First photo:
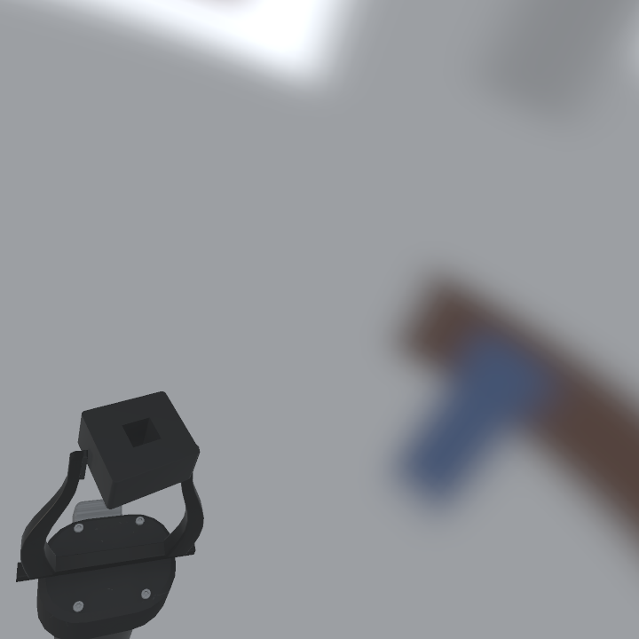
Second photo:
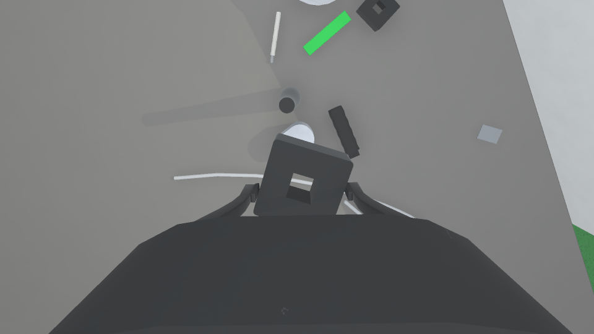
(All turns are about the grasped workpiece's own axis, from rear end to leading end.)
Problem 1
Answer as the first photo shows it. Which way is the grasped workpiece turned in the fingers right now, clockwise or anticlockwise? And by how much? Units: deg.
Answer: anticlockwise, 18°
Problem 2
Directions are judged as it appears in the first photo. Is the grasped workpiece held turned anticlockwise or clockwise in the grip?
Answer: anticlockwise
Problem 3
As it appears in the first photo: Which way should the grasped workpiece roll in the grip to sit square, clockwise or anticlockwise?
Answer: clockwise
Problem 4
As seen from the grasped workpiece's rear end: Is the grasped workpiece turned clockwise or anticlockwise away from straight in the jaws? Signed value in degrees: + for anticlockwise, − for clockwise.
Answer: -18
